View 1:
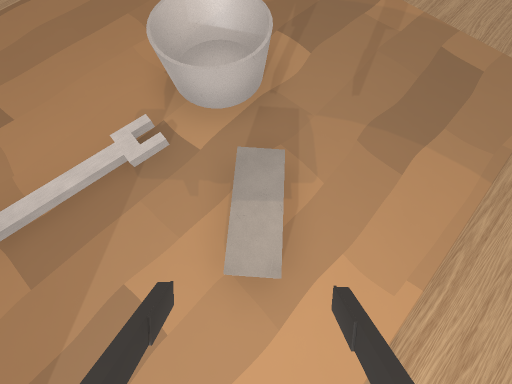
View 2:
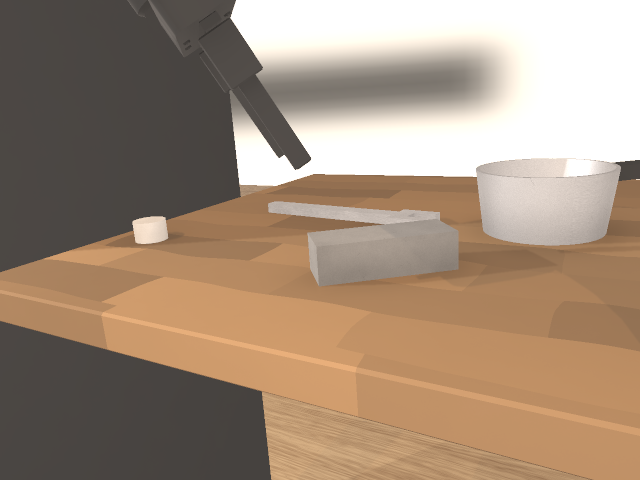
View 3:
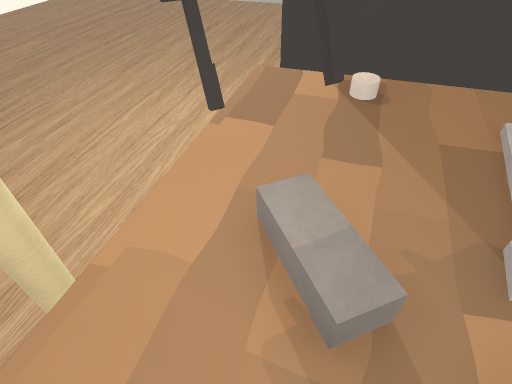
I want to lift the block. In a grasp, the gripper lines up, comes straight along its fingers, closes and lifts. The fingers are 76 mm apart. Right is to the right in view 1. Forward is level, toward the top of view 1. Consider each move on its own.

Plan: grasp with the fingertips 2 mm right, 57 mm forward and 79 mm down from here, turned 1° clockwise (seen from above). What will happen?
It's held firmly, and lifts cleanly.

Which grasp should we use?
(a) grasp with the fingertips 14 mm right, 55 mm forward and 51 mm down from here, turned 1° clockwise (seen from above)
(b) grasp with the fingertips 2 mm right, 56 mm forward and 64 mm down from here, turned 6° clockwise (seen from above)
(b)

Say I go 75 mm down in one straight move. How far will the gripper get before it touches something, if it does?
All the way

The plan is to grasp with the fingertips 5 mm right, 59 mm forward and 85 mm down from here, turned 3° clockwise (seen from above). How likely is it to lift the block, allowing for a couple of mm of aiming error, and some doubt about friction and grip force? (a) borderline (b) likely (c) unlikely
b

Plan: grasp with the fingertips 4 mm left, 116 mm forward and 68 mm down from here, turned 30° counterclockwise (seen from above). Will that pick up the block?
No.

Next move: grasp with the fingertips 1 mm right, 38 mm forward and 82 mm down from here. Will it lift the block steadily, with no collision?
Yes.

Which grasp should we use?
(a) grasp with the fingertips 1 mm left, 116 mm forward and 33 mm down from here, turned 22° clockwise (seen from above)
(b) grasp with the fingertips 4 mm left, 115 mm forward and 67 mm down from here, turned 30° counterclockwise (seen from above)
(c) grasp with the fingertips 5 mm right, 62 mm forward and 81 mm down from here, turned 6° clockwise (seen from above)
(c)

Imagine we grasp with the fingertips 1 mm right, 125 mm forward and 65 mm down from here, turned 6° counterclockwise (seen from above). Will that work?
No

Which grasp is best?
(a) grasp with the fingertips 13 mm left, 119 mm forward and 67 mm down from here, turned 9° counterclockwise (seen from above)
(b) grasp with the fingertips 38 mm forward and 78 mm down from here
(b)
